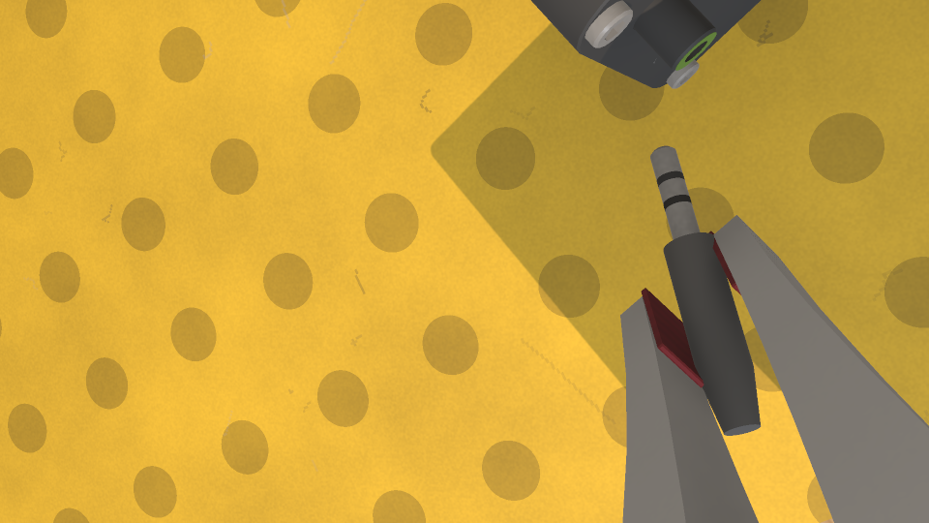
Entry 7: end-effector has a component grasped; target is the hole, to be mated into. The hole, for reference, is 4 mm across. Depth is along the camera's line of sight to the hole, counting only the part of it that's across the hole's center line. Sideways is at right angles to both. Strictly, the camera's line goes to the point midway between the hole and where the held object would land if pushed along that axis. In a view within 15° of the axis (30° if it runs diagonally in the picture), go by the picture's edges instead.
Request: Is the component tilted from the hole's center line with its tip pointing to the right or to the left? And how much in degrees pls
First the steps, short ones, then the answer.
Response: Tip at (662, 150)
30 mm back along its center line: (723, 363)
If it were straight, that would be at (819, 323)
The difference has a component of 90.1 px to the left
At about 8.18 px/mm, that's 90.1 / 8.18 = 11.0 mm
Its tail end leans asin(11.0 / 30) = 22° that way, so its tip points to the right
Answer: Right, 22°

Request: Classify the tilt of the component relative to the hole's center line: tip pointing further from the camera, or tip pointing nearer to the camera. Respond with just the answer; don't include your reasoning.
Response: Further
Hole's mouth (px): (695, 51)
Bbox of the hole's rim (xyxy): [684, 40, 707, 62]
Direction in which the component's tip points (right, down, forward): [-0.16, -0.89, 0.42]

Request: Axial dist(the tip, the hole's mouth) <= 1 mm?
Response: No
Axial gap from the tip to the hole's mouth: 7.7 mm
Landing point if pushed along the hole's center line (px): (623, 108)
